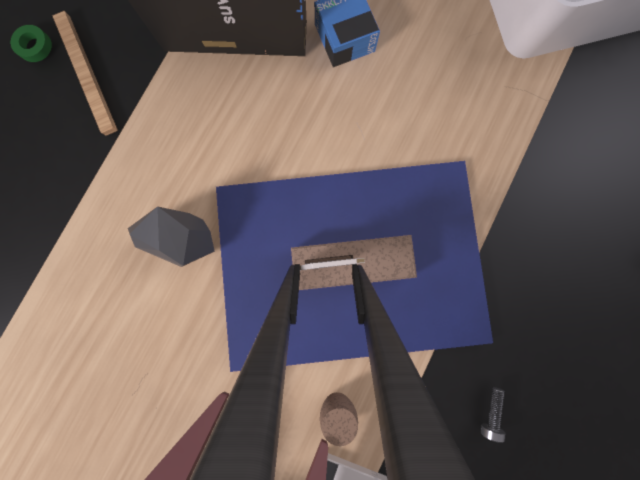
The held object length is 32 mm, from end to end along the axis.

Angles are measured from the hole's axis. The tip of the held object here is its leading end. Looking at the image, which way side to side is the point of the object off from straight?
Left
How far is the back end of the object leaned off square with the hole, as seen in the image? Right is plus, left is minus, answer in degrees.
17°
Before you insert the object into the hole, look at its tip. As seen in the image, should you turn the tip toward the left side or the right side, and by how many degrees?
The right side, 17 degrees
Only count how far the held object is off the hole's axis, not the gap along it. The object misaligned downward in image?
Yes
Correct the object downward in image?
No
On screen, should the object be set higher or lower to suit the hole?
higher
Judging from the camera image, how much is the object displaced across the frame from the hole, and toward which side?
6 mm toward the left
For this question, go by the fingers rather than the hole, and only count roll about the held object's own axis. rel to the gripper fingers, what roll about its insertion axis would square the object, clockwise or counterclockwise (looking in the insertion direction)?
clockwise
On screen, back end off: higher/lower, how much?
Higher, 2°
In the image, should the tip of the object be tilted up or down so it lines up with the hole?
up
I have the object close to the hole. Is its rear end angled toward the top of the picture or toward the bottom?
Top
